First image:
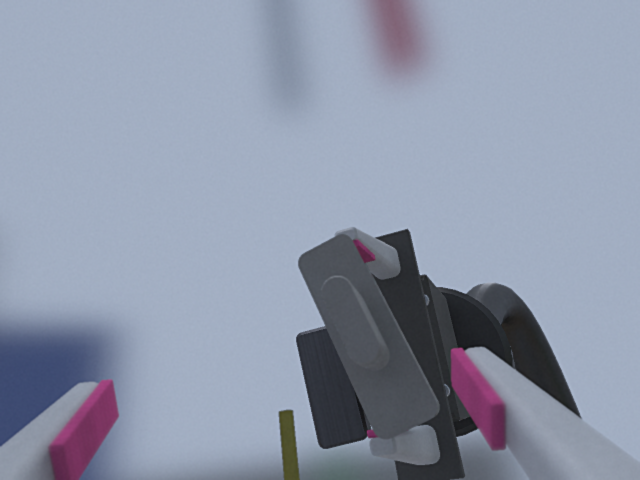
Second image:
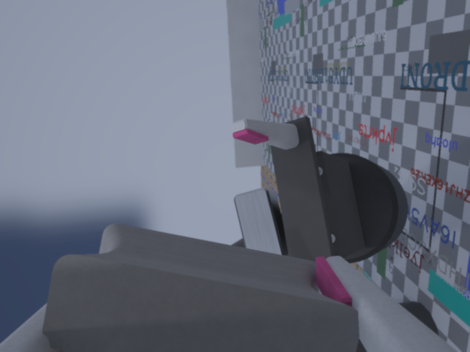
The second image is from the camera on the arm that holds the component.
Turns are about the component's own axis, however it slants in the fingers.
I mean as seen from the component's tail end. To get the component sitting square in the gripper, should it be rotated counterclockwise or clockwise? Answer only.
Counterclockwise
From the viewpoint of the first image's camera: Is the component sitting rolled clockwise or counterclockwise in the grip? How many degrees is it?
Counterclockwise, 16 deg
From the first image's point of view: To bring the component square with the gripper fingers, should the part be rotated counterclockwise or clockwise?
Clockwise
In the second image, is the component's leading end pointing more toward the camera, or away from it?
Away
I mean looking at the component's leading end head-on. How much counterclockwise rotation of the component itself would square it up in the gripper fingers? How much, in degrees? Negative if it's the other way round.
-16
